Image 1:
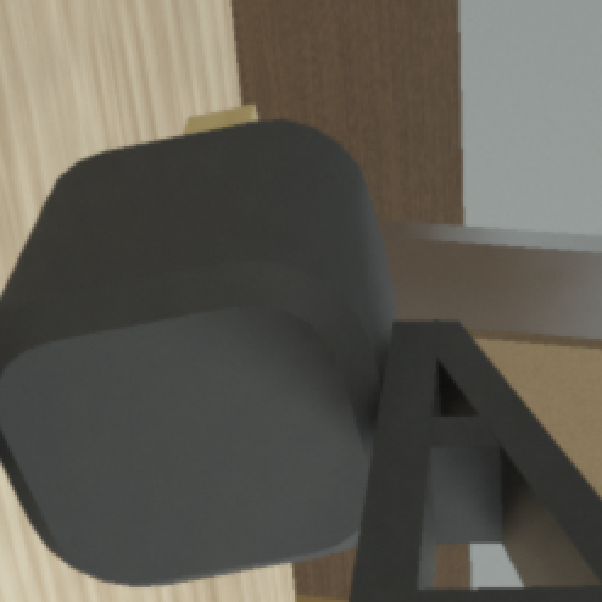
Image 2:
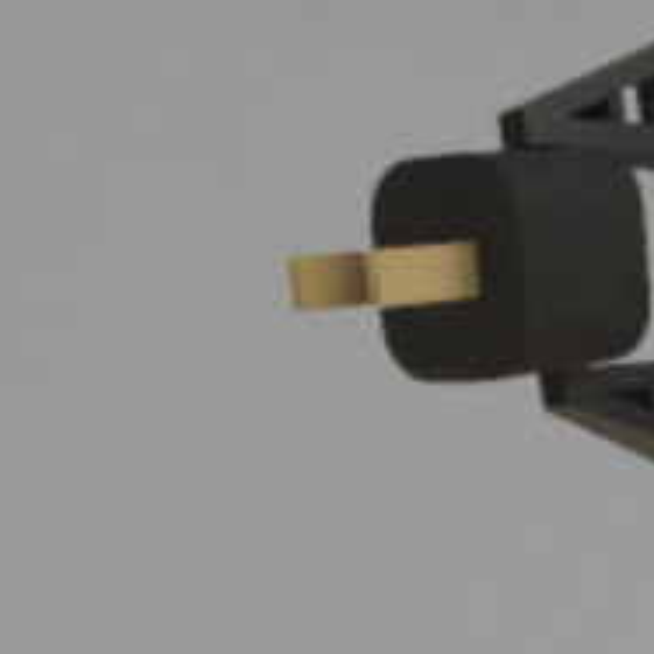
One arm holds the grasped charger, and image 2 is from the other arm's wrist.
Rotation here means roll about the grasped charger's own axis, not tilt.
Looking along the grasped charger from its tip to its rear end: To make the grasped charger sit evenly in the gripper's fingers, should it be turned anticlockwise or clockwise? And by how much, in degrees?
8° anticlockwise

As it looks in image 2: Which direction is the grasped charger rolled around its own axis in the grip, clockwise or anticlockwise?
Clockwise

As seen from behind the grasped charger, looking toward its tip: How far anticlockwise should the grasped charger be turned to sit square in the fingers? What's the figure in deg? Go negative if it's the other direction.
-8
